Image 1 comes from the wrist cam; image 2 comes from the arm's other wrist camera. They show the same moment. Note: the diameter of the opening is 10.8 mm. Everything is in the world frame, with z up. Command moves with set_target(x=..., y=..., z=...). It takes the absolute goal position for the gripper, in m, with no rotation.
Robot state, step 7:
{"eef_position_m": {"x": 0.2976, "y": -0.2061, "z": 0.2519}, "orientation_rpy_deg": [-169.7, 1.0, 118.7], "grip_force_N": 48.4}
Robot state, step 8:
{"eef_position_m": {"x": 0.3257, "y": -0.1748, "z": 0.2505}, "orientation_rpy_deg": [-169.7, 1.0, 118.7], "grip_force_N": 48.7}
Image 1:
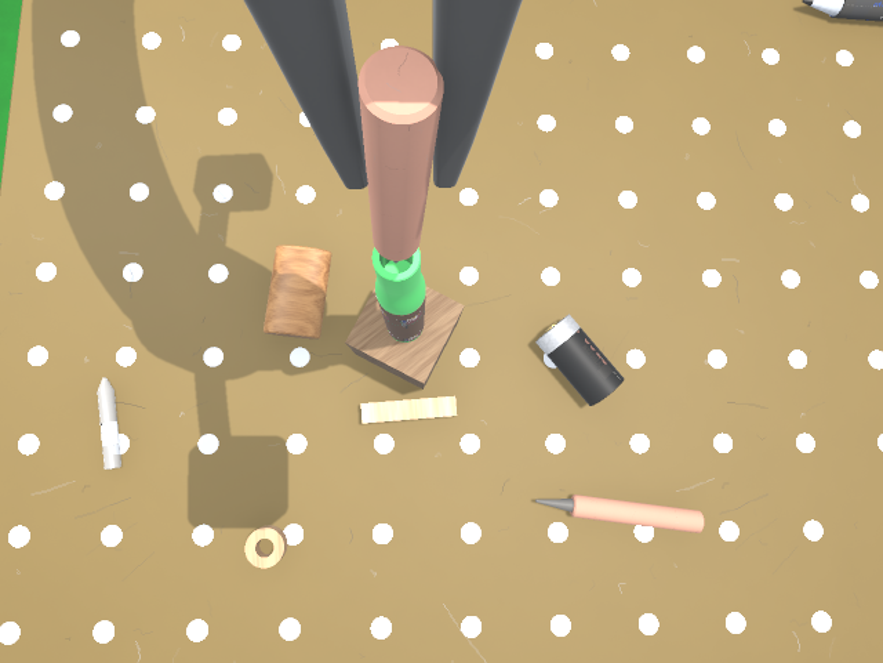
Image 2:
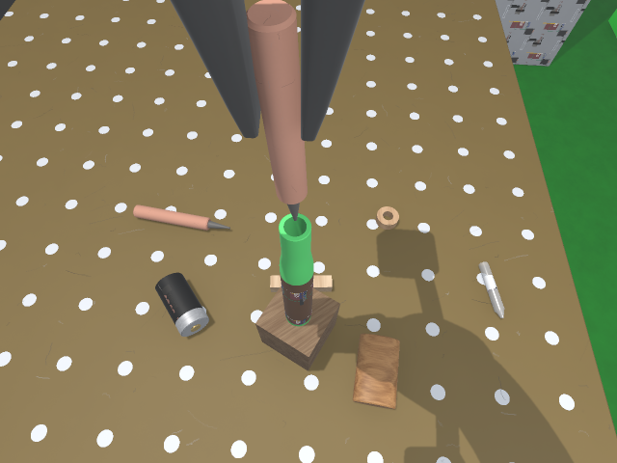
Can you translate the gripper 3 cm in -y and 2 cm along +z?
set_target(x=0.3257, y=-0.2048, z=0.2705)

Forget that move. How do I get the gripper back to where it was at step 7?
set_target(x=0.2976, y=-0.2061, z=0.2519)
